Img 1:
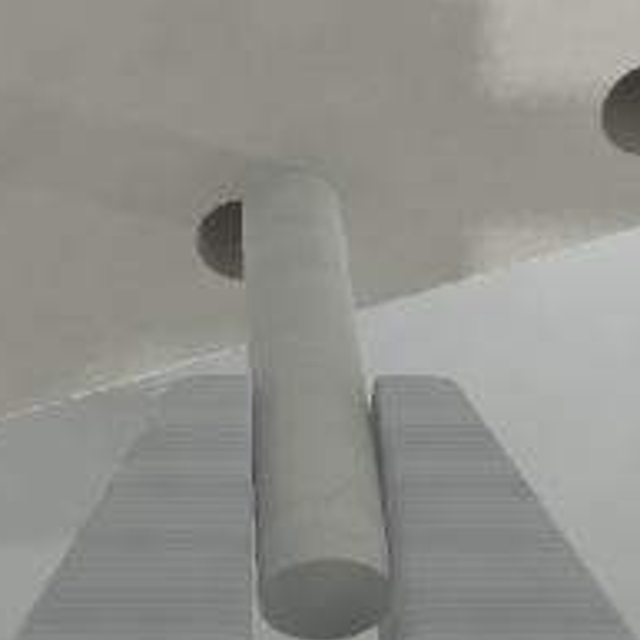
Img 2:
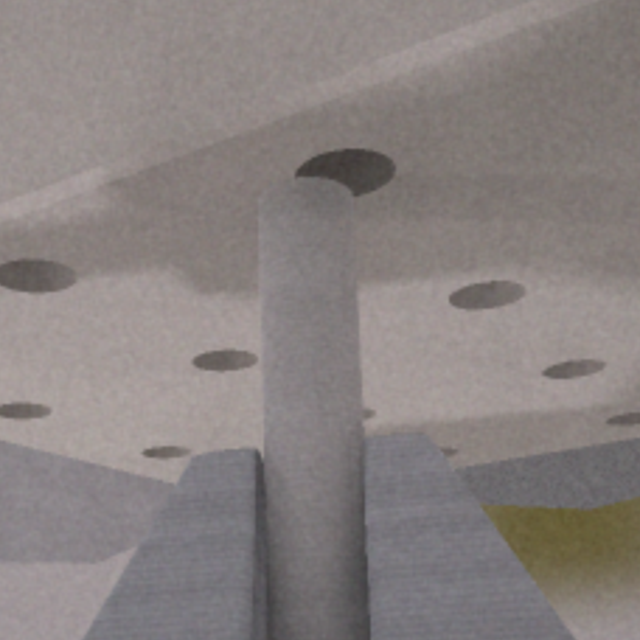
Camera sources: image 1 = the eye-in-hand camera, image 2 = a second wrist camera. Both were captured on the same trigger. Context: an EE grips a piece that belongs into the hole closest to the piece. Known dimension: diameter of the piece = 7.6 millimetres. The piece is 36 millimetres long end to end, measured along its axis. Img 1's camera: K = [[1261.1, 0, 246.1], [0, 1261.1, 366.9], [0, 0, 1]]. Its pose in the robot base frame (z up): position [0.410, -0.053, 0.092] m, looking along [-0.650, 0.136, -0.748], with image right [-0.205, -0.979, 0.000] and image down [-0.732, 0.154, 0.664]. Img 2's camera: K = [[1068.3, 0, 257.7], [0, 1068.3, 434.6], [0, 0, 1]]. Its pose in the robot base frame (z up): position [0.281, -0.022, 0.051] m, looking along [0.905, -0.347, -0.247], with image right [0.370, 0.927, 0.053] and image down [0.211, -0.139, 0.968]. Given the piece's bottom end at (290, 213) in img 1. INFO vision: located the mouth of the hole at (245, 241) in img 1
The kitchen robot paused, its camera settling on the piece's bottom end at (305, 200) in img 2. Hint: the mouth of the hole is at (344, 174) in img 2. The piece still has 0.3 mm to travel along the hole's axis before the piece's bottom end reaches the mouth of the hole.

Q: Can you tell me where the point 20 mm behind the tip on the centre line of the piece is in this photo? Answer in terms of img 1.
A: (307, 395)
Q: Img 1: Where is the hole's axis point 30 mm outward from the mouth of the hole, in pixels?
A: (245, 534)
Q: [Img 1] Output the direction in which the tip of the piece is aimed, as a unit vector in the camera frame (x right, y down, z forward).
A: [-0.03, -0.68, 0.73]
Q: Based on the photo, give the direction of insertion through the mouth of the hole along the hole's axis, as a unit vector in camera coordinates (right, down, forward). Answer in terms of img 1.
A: [0.00, -0.66, 0.75]
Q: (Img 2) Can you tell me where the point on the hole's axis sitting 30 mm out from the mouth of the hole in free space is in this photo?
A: (376, 565)
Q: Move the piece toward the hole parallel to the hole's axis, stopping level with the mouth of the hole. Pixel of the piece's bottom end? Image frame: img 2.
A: (305, 197)
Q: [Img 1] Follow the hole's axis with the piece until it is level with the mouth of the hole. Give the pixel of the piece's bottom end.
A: (290, 210)
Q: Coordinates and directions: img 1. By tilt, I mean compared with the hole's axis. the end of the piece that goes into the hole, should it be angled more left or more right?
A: right
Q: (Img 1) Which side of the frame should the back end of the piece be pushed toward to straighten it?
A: Left
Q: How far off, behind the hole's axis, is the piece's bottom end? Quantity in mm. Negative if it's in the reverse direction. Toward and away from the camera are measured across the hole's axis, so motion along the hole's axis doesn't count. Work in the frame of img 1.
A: -2.8
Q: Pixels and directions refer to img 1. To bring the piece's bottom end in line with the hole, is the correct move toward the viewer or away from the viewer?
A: Away
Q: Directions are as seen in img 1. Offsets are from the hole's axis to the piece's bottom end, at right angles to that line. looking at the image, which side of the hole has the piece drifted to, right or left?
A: right
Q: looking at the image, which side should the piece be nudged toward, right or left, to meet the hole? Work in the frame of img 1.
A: left
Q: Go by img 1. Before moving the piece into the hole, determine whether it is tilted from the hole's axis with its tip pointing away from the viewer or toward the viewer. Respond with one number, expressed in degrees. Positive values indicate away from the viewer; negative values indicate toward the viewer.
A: -1.5
